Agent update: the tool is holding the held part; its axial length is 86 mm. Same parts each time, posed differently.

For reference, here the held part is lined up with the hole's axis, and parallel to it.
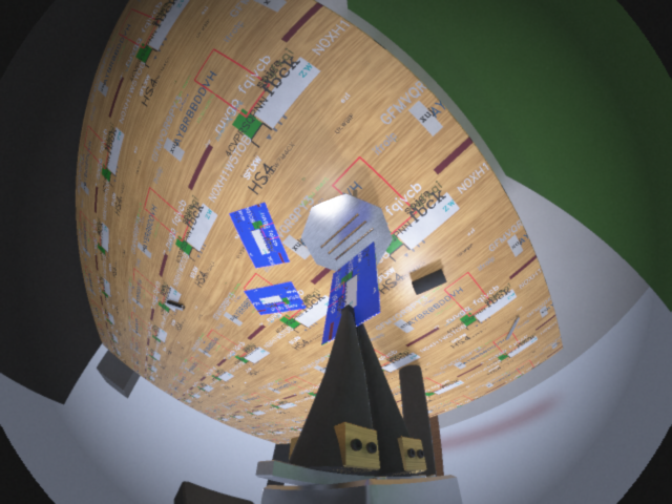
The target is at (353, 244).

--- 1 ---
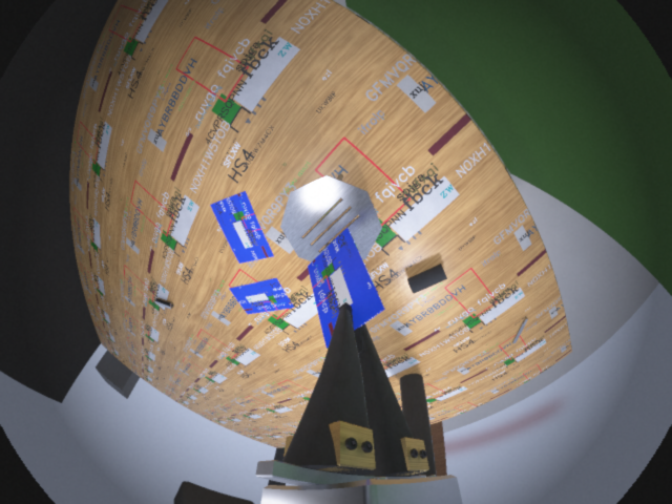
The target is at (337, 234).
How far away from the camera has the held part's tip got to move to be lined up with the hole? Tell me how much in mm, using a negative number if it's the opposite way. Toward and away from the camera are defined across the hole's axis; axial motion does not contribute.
-10.0

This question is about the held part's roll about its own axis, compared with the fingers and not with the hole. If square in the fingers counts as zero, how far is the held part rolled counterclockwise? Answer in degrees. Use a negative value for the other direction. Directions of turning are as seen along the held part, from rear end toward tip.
+1

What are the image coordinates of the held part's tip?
(326, 247)

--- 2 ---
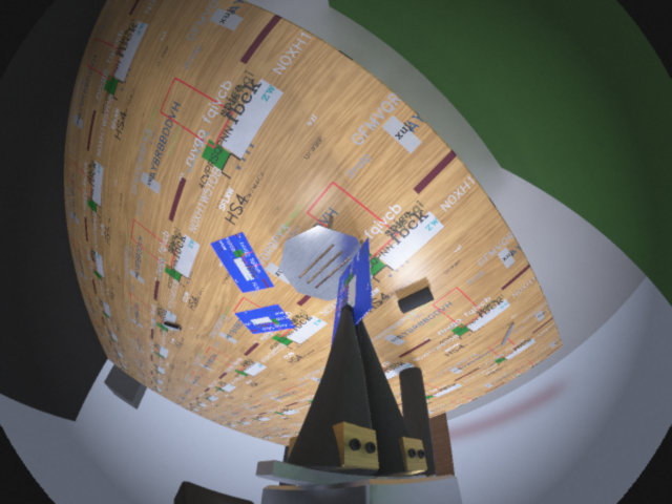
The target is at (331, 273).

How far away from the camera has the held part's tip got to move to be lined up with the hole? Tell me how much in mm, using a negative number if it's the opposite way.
+23.0

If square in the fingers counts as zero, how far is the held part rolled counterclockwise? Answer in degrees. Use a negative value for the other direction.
+16

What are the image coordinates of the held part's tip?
(353, 258)

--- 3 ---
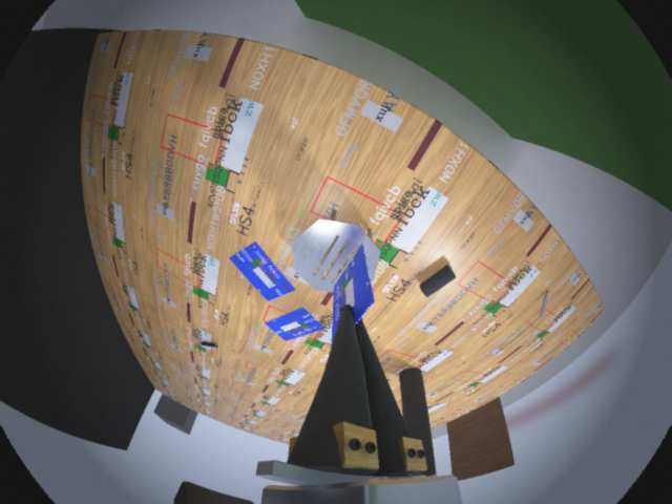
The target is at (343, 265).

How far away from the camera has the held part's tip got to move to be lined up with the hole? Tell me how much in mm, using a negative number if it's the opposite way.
+9.0

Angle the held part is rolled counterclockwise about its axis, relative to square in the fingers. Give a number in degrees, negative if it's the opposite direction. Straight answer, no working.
+15

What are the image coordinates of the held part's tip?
(347, 265)

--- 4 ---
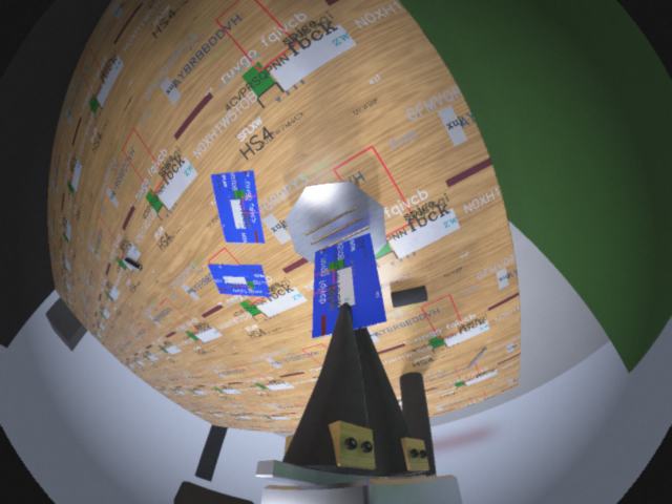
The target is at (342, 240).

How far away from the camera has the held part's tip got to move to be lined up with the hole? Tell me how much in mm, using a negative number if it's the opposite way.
-0.2

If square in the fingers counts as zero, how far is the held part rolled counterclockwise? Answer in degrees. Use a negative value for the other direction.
-23

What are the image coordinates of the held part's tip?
(341, 242)
